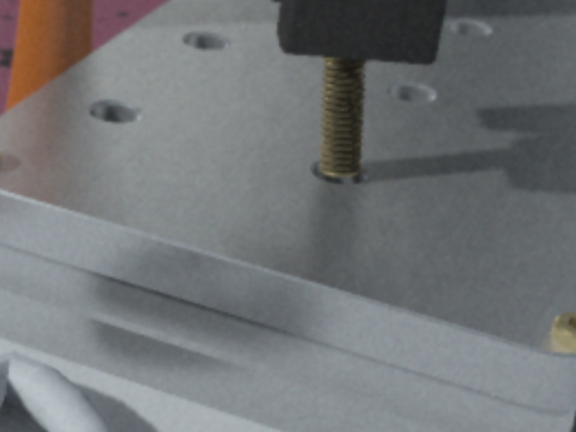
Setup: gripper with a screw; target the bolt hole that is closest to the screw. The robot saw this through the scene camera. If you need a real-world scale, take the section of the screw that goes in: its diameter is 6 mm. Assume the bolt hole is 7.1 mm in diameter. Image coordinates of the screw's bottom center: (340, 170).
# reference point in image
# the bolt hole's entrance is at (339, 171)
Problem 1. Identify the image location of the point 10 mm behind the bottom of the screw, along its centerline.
(342, 101)
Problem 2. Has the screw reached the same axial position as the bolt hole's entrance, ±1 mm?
Yes
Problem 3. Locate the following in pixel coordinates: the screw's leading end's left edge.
(319, 170)
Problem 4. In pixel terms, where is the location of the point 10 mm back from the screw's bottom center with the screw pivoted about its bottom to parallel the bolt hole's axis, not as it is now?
(351, 105)
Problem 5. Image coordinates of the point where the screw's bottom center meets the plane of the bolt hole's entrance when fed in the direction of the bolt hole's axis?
(339, 174)
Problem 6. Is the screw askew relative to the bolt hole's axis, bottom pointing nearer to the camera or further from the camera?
Nearer
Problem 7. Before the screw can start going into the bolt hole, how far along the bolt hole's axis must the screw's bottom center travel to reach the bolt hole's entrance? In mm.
0.6 mm
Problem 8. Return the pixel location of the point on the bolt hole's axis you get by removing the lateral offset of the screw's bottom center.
(339, 167)
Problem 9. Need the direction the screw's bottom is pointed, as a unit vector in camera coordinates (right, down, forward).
[0.02, 0.93, 0.37]
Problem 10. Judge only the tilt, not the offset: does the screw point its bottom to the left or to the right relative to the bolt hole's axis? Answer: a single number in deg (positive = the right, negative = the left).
7
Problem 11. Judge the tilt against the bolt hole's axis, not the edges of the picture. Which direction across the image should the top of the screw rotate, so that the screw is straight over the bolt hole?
Right
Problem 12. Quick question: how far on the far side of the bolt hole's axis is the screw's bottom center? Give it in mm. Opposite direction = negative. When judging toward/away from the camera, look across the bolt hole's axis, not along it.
-0.9
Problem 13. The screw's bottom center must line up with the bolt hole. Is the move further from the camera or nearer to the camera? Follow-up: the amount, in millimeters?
0.9 mm further
